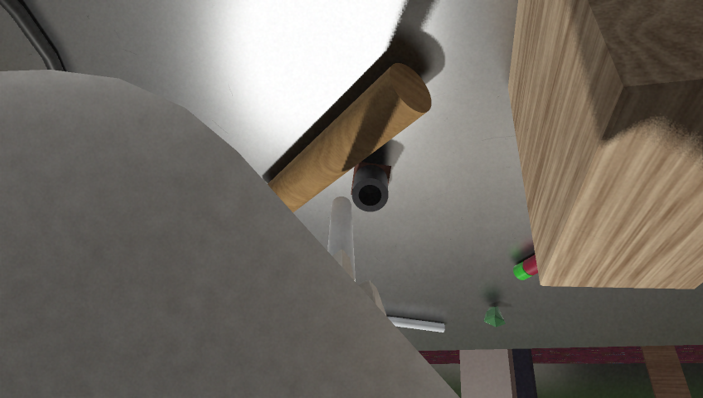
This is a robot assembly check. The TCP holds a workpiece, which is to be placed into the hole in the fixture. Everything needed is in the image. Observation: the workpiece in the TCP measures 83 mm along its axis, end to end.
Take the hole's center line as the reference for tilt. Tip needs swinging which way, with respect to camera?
Toward the camera.
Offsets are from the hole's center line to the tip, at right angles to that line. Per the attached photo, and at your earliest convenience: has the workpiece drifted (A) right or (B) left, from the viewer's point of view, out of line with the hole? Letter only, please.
B
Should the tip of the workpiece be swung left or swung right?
It should be swung right.
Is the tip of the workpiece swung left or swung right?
It's swung left.
